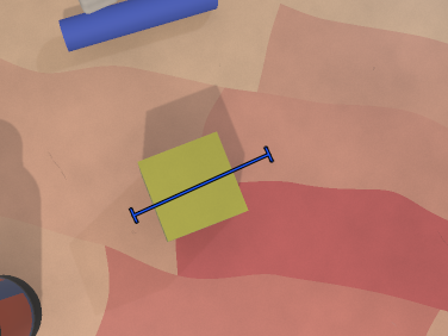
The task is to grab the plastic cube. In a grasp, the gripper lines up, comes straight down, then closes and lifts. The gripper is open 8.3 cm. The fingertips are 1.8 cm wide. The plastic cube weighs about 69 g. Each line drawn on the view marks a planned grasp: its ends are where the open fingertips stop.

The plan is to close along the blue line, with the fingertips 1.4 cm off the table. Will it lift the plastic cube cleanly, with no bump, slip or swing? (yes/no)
yes
